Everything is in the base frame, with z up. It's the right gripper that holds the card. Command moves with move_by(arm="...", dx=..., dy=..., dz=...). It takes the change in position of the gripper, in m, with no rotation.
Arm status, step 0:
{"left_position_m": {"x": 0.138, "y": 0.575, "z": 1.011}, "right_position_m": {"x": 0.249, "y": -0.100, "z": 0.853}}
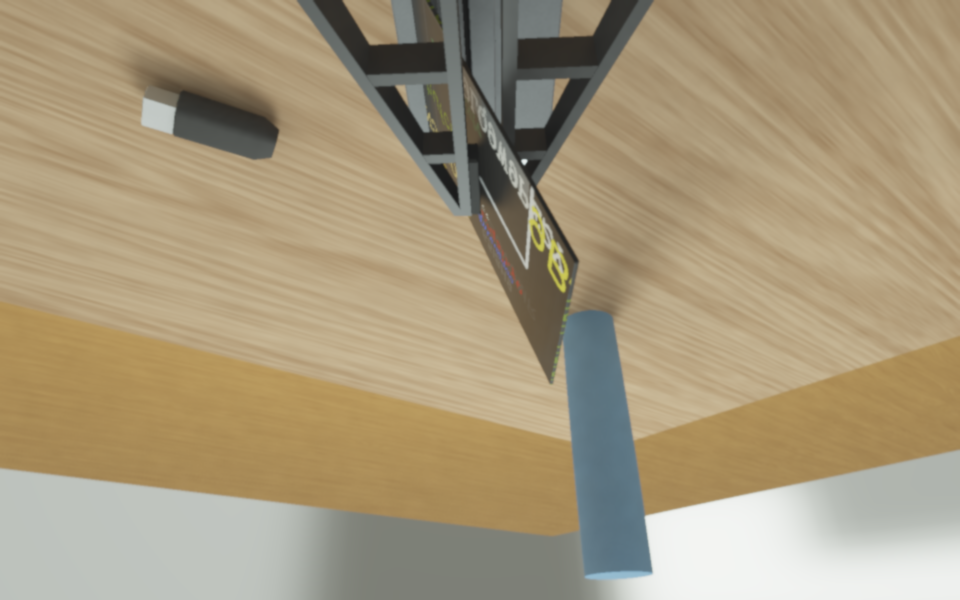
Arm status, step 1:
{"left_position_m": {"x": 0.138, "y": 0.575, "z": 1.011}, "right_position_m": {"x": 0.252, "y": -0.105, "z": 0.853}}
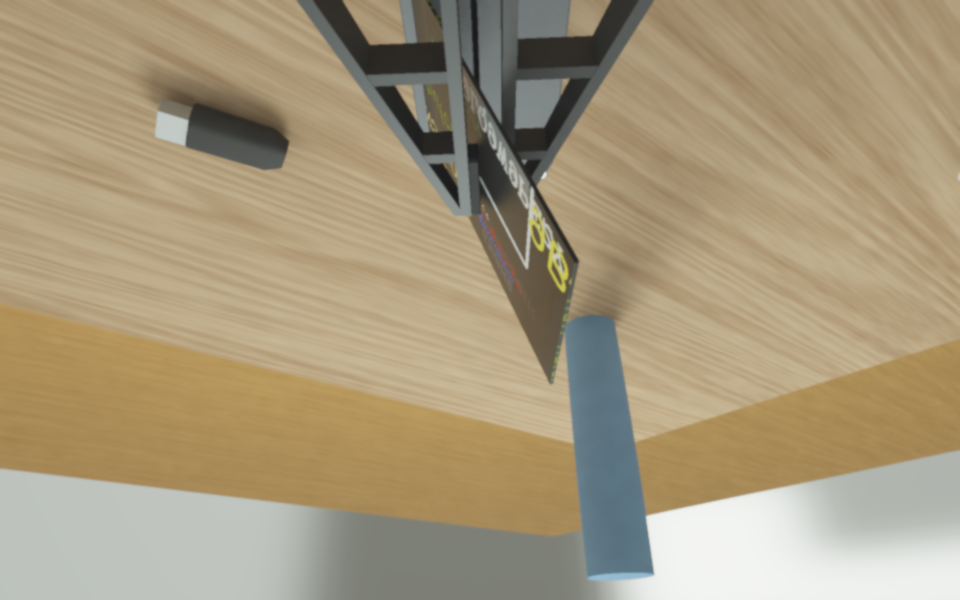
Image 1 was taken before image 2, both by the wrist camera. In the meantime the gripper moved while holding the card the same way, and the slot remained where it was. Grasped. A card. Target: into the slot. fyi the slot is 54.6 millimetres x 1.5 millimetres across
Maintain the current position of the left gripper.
move_by(arm="left", dx=0.000, dy=0.000, dz=0.000)
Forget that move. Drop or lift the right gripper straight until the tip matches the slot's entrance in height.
move_by(arm="right", dx=0.000, dy=0.000, dz=-0.001)
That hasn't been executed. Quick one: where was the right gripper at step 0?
{"x": 0.249, "y": -0.100, "z": 0.853}
